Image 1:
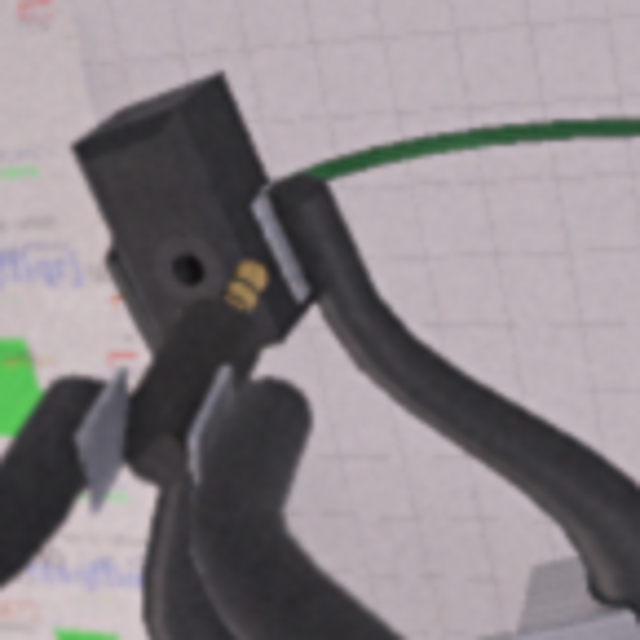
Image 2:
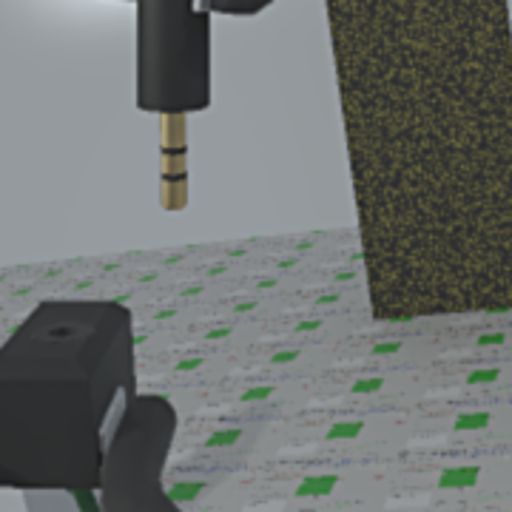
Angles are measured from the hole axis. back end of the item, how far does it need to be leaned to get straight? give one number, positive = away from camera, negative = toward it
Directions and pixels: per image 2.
+7°
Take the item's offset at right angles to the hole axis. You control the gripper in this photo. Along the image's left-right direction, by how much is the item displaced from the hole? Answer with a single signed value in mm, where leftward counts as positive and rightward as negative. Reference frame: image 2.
-16 mm
